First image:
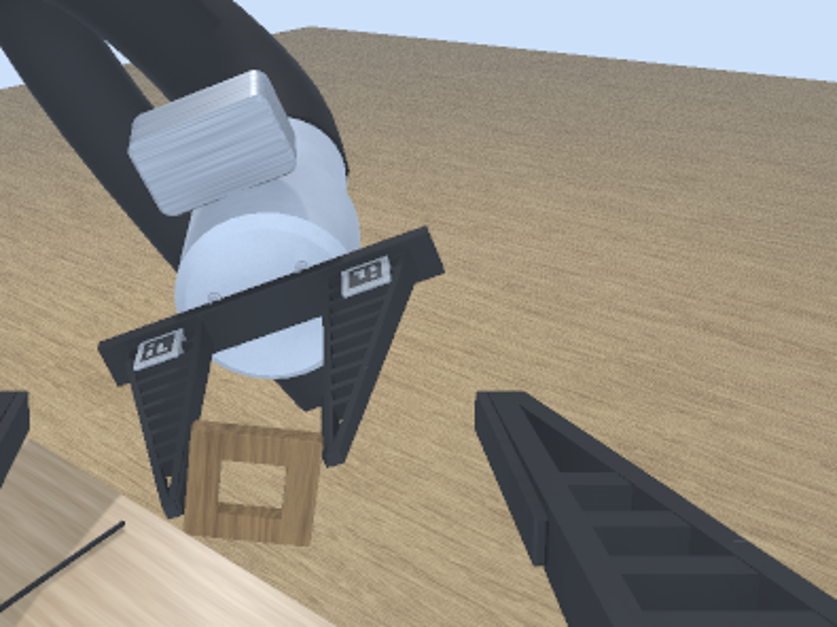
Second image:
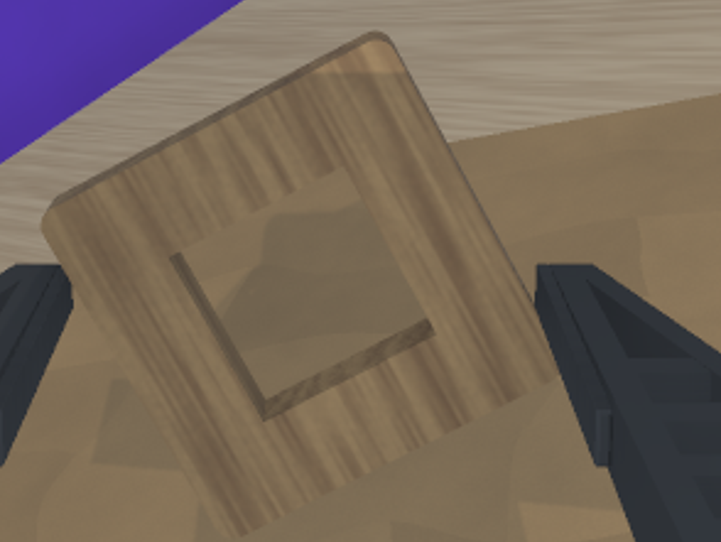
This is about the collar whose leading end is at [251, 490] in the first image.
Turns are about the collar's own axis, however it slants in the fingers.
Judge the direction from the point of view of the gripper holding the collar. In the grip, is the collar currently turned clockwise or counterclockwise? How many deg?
counterclockwise, 28°

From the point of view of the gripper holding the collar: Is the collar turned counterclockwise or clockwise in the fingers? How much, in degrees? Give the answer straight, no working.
counterclockwise, 28°

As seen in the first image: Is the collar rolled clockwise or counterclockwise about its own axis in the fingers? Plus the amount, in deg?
clockwise, 28°
